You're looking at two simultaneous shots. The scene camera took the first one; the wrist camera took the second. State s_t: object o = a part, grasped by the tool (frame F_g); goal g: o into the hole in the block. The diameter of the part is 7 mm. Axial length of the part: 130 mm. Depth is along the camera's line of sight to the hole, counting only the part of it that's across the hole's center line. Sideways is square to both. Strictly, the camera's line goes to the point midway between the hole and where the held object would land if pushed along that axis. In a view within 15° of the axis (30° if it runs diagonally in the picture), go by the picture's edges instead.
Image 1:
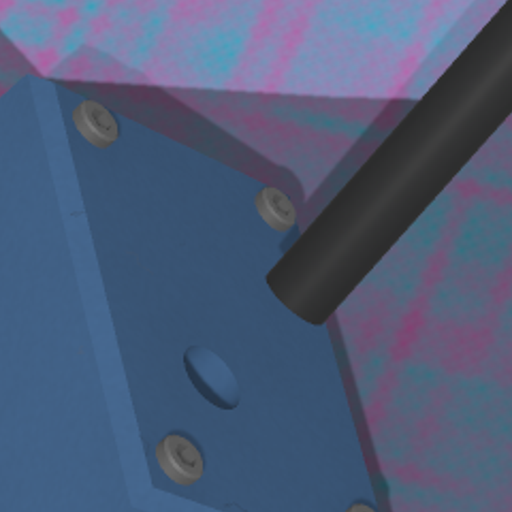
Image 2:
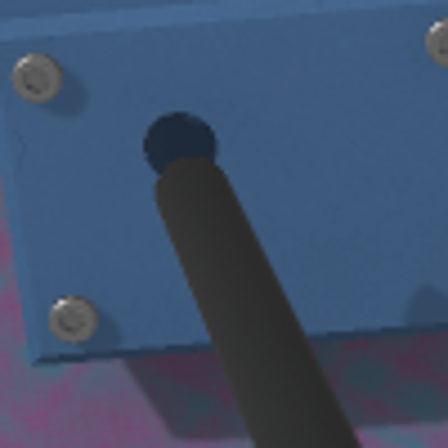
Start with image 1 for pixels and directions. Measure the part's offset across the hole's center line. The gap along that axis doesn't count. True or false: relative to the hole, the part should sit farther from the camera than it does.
False
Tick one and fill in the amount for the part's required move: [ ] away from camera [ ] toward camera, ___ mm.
Toward camera, 2.3 mm
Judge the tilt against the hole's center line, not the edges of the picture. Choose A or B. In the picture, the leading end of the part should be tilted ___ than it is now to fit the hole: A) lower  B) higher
B
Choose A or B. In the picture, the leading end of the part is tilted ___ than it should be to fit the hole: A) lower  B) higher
A
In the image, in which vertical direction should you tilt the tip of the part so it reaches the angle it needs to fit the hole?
Up
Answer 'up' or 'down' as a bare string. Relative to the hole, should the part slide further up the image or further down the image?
down
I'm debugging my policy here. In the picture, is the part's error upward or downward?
Upward
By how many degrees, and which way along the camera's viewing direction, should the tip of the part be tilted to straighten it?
11° away from the camera
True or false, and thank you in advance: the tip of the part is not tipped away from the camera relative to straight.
True
